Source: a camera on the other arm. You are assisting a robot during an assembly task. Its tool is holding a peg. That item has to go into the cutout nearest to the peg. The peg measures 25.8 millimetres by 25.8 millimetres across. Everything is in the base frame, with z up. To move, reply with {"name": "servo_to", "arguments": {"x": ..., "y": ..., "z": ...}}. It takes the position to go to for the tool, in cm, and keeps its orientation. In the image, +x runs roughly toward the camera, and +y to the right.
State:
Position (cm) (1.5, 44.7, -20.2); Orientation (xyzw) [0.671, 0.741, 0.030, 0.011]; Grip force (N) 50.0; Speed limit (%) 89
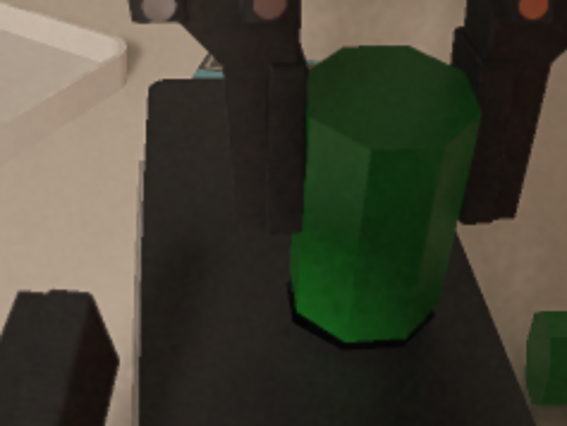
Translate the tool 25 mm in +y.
{"name": "servo_to", "arguments": {"x": 1.5, "y": 47.2, "z": -20.2}}
